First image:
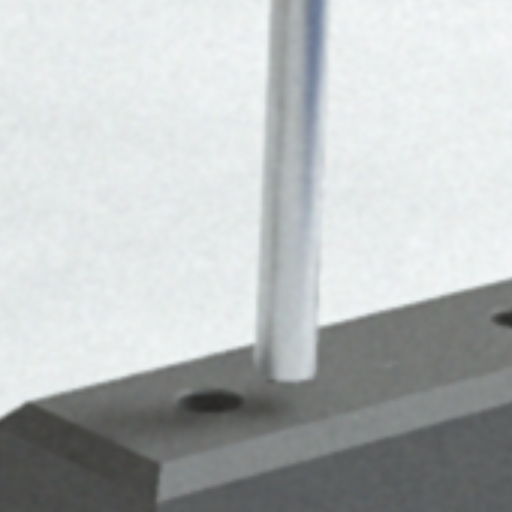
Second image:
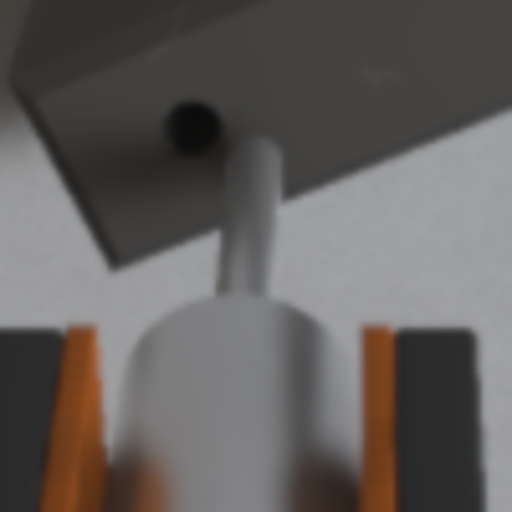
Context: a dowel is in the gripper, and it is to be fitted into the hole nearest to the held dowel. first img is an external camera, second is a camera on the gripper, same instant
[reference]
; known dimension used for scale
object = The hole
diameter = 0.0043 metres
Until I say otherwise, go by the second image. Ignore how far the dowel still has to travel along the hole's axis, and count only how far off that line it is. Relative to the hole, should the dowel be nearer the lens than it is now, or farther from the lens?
Nearer
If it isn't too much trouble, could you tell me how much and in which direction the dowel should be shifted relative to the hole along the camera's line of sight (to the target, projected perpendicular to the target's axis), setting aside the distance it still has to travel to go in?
1.0 mm toward the camera
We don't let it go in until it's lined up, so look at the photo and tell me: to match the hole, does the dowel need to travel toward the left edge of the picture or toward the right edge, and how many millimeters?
Toward the left edge, 4.8 mm
